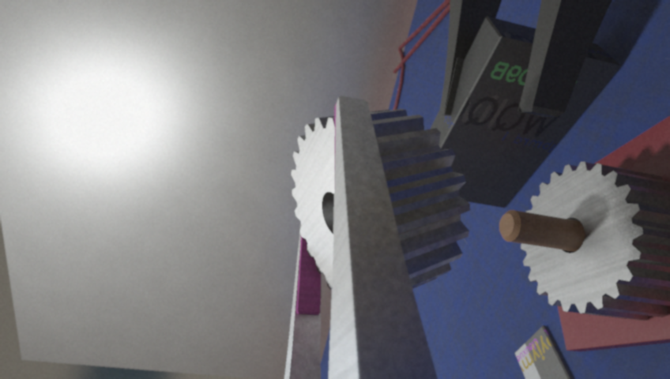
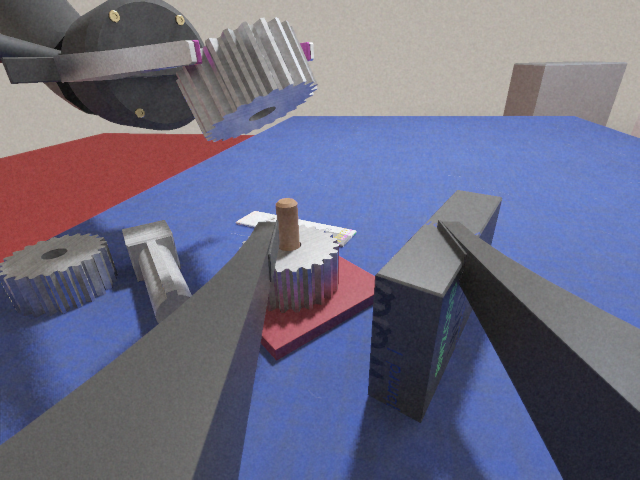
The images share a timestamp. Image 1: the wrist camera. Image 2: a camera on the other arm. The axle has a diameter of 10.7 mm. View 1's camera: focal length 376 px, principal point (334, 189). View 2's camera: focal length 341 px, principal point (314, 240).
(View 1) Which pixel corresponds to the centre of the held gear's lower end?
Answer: (400, 196)
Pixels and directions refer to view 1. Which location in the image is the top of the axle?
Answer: (506, 225)
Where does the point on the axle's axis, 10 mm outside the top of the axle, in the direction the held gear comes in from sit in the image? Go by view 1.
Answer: (478, 220)
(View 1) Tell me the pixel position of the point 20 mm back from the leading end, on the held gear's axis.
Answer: (343, 211)
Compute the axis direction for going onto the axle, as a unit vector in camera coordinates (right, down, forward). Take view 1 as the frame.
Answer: [0.97, 0.16, 0.16]
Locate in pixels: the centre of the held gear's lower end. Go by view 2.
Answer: (262, 114)
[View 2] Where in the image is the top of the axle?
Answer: (286, 200)
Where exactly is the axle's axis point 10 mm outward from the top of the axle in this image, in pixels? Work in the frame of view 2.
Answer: (284, 180)
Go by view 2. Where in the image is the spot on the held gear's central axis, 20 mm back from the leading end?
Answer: (240, 67)
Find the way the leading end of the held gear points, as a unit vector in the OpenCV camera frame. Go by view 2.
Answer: [0.43, 0.89, 0.16]
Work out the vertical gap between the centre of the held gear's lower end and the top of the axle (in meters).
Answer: 0.041 m
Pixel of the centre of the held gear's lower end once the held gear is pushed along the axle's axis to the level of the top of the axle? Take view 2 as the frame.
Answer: (271, 205)
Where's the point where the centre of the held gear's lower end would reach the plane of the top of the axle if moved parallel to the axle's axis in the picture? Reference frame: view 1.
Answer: (522, 216)
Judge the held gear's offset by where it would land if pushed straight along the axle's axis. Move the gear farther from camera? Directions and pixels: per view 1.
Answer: Yes
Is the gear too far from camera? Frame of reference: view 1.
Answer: No
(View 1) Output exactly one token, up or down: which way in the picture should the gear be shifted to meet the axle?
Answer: down
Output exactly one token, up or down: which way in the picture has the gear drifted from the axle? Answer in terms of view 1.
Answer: up
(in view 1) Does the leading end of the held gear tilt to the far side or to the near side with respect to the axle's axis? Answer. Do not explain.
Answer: far side
